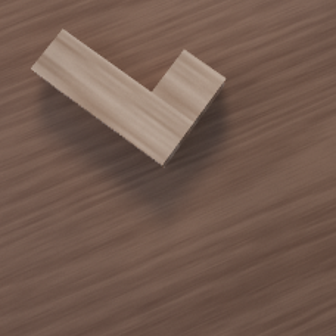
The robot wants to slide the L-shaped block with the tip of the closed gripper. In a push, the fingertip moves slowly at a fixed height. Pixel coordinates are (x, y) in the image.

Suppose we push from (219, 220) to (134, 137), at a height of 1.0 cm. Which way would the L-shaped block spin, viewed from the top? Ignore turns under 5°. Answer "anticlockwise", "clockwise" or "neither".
clockwise
